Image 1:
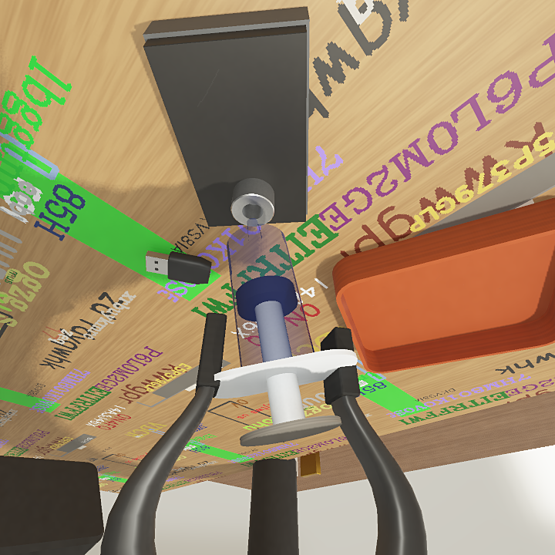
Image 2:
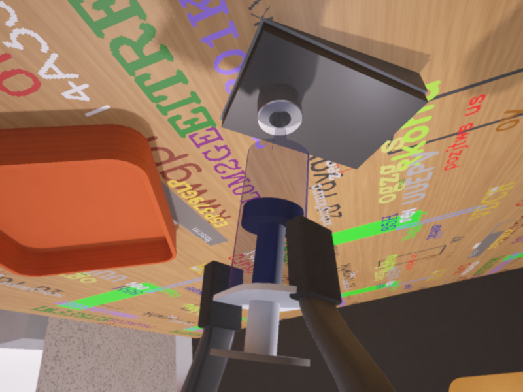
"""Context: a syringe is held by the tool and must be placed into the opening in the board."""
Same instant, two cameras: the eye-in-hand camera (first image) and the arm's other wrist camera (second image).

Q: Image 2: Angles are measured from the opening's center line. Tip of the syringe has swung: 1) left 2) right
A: 2
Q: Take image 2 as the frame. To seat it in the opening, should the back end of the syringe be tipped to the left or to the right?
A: right
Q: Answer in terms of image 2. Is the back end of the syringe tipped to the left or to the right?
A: left
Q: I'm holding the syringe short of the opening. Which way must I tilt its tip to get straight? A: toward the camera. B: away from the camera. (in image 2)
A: B
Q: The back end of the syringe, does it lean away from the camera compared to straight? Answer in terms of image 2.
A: Yes
